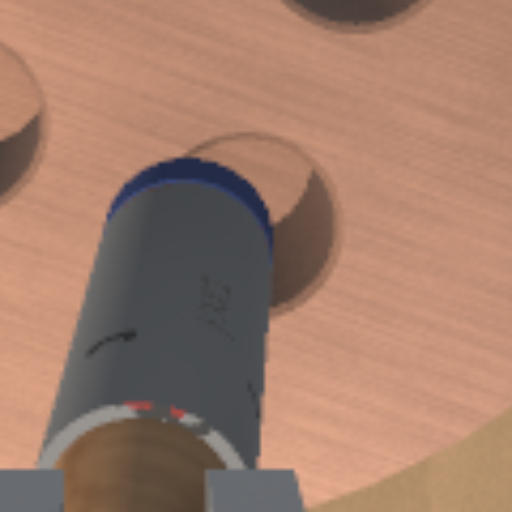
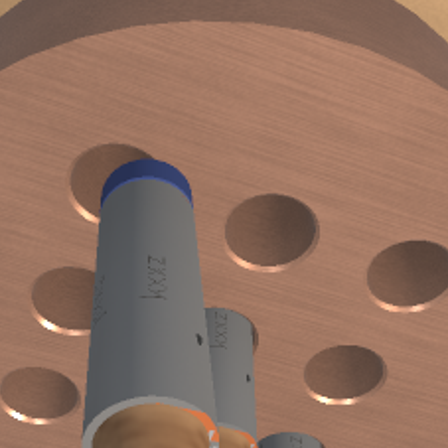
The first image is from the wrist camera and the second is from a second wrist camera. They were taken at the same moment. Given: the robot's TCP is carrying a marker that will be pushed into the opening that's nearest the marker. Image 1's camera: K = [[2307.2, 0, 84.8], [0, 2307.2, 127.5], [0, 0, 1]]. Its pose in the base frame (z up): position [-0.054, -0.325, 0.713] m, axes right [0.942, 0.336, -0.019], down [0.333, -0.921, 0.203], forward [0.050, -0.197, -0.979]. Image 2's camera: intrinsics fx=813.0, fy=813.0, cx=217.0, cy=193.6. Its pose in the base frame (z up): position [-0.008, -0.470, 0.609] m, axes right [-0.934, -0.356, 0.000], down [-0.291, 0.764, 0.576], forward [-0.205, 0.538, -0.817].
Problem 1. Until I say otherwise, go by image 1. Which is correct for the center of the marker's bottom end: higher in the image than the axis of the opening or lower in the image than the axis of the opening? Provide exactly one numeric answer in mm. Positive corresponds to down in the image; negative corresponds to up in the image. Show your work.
Leading end at (189, 235), opening at (246, 228)
Gap along the axis ≈ 2.9 mm
Pushed straight in, it lands at (188, 228)
Its miss has a component of 0.7 px down in the image
Scale that way ≈ 9.22 px/mm
Offset = 0.7 / 9.22 = 0.1 mm
Answer: +0.1
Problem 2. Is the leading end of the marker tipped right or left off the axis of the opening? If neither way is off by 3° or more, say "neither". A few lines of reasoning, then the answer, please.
Leading end at (189, 235)
50 mm back along its center line: (154, 434)
If it were straight, that would be at (204, 385)
The difference has a component of 49.2 px left
At about 12.03 px/mm, that's 49.2 / 12.03 = 4.1 mm
Its rear end leans asin(4.1 / 50) = 5° that way, so its leading end points right
Answer: right
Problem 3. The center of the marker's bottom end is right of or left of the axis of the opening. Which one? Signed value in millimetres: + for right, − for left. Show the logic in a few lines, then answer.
Leading end at (189, 235), opening at (246, 228)
Gap along the axis ≈ 2.9 mm
Pushed straight in, it lands at (188, 228)
Its miss has a component of 57.6 px left
Scale that way ≈ 9.5 px/mm
Offset = 57.6 / 9.5 = 6.1 mm
Answer: -6.1
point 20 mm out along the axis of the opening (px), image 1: (256, 279)
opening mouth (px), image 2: (117, 187)
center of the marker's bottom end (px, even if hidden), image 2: (146, 196)
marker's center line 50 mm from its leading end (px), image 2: (149, 373)
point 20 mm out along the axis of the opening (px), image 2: (105, 251)
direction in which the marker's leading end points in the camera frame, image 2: [-0.08, -0.50, 0.86]
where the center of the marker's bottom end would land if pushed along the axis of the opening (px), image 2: (147, 187)
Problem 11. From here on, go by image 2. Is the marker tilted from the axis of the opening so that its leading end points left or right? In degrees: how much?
left, 4°
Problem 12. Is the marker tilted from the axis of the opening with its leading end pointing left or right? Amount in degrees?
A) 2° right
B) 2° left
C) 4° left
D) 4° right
C
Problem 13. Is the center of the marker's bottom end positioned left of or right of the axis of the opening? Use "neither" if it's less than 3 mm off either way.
right
